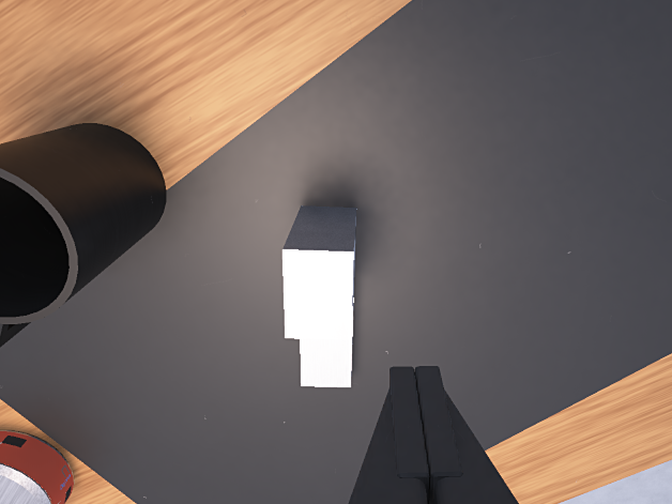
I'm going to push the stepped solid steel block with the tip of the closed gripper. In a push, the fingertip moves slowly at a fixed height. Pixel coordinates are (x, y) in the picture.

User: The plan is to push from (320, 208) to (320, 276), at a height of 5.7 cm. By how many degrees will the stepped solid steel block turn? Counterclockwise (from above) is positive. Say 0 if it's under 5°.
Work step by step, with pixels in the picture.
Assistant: In the picture, it goes mostly down.
The center of mass is at (324, 285). Projected to the push's height, it's at (320, 311).
The push's line passes through the center of mass.
Pushing down, through the center of mass, slides it with almost no turn.
Answer: 0
